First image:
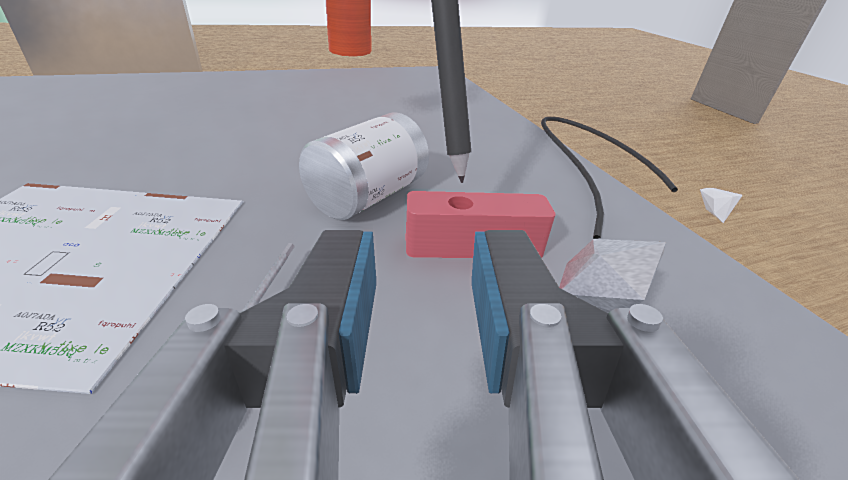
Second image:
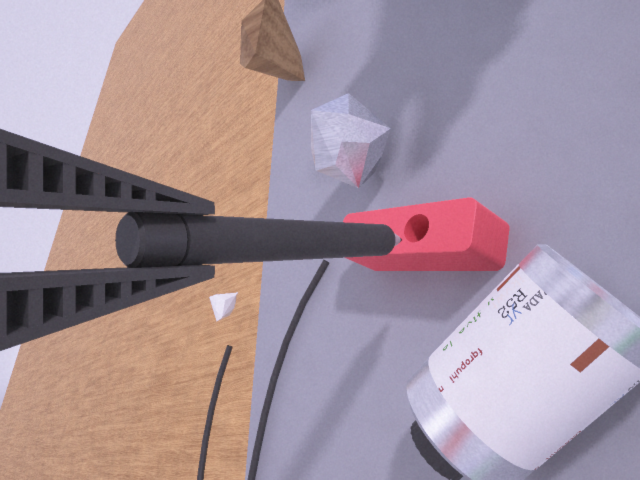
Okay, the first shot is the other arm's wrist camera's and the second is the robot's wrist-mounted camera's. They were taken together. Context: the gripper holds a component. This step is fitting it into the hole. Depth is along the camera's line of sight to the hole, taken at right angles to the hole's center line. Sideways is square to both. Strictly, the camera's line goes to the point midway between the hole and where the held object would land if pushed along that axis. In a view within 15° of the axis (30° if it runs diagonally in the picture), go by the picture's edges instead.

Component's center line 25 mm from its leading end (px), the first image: (458, 139)
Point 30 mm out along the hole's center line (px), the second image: (376, 205)
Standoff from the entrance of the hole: 8.5 mm
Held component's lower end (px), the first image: (462, 182)
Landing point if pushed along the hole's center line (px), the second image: (411, 245)
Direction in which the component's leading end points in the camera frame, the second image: [0.64, 0.00, 0.77]
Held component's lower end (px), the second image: (401, 239)
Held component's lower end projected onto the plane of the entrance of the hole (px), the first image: (460, 195)
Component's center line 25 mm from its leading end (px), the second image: (372, 239)
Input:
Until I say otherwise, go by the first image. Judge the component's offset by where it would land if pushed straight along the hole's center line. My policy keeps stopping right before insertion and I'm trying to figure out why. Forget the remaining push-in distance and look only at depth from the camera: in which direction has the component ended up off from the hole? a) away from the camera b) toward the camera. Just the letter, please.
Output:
a
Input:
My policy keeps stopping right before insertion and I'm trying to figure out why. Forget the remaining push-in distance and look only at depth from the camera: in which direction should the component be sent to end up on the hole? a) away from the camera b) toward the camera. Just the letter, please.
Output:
b
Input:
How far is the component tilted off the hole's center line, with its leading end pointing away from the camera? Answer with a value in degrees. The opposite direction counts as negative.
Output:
-17
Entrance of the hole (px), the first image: (460, 202)
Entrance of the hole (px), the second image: (416, 228)
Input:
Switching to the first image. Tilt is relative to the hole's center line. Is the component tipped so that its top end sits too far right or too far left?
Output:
left
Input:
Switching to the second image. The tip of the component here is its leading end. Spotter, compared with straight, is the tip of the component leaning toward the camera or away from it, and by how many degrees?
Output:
Away from the camera, 17°
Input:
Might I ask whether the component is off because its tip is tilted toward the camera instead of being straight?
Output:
No
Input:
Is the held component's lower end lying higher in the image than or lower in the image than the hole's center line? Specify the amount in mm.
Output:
8.6 mm lower
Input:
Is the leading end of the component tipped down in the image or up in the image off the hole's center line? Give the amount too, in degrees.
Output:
13 degrees up
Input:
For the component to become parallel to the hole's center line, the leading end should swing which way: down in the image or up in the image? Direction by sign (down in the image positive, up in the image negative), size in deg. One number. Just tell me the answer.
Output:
+13
